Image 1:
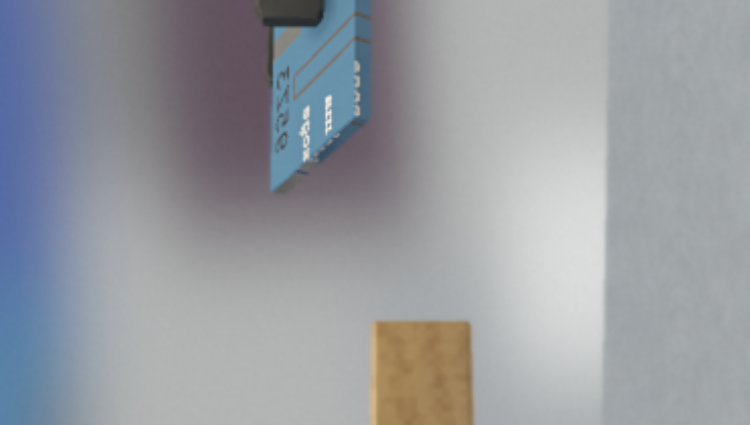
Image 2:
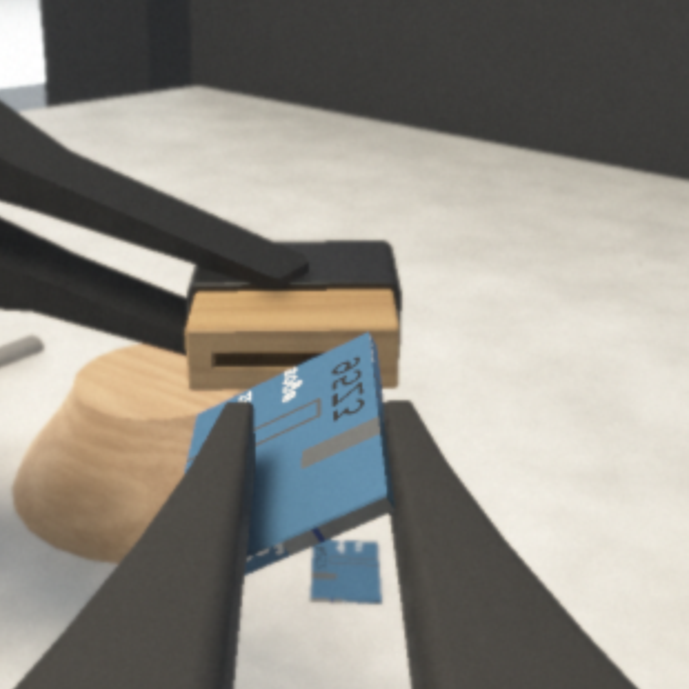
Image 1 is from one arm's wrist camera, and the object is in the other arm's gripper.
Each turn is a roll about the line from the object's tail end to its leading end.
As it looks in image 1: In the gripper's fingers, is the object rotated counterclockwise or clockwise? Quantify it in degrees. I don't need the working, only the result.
Clockwise, 28°
